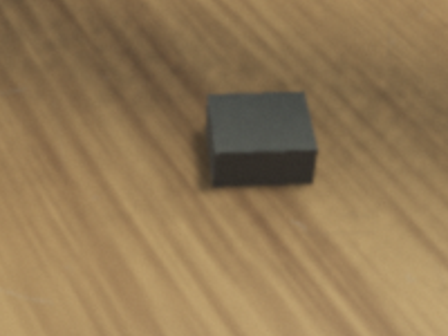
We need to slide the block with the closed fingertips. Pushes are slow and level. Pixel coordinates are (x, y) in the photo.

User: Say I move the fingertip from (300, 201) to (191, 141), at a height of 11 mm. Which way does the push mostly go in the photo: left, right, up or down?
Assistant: left

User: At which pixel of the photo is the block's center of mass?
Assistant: (259, 138)

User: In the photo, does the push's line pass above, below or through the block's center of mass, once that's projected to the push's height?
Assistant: Below it

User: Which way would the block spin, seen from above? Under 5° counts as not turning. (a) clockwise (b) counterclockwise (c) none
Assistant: a
